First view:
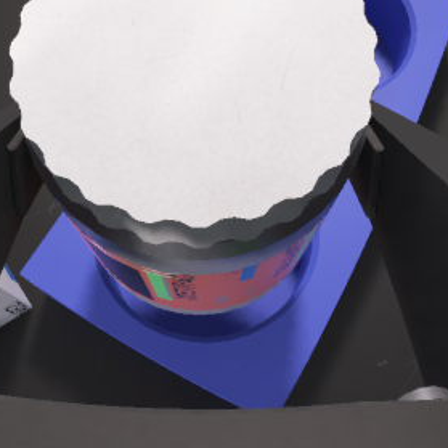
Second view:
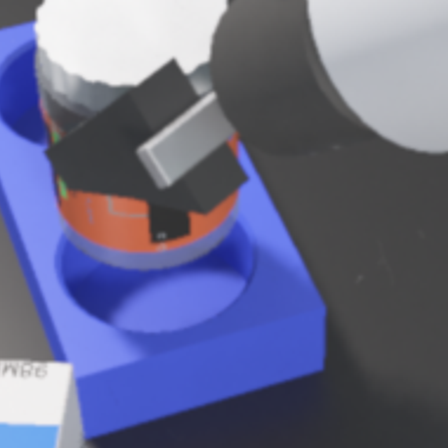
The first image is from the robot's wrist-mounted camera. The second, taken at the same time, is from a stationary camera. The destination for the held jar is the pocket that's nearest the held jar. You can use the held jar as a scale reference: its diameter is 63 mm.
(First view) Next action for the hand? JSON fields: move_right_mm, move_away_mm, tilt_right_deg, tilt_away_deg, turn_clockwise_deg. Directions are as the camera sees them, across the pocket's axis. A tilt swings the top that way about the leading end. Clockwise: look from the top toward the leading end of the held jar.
{"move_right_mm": 1.6, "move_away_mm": -0.1, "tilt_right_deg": 0, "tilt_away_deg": 0, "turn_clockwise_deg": 0}
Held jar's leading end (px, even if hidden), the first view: (199, 203)
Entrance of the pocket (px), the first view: (205, 229)
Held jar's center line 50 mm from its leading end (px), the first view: (196, 127)
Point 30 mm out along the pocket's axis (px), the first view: (205, 199)
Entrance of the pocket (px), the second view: (156, 254)
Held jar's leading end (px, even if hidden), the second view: (148, 205)
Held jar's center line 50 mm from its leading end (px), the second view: (139, 96)
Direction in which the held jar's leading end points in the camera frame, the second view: [0.01, 0.64, 0.77]
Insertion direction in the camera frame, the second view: [0.01, 0.64, 0.77]
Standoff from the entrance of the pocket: 26.4 mm
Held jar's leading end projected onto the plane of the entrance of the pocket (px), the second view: (153, 257)
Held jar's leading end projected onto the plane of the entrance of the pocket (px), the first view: (200, 229)
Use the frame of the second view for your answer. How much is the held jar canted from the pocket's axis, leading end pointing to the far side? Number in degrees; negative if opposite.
+0.2
